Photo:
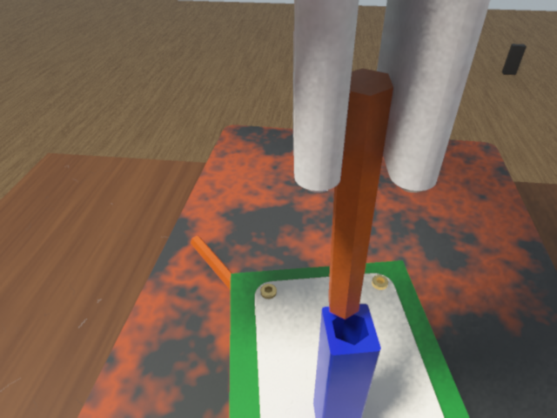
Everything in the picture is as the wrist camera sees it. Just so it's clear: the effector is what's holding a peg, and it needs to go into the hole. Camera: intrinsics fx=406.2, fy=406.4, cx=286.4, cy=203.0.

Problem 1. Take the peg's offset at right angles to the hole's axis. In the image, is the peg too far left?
Yes
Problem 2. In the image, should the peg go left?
No
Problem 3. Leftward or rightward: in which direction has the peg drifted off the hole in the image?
Leftward
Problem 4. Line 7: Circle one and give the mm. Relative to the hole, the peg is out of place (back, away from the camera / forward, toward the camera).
Back, away from the camera, 4 mm
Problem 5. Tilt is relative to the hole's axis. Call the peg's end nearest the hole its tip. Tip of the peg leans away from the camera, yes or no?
Yes
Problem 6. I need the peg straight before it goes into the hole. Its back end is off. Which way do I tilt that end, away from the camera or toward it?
Away from the camera.
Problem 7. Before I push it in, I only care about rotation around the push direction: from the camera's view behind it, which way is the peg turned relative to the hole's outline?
Clockwise
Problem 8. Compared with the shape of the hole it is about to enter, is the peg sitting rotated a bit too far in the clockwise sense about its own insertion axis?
Yes
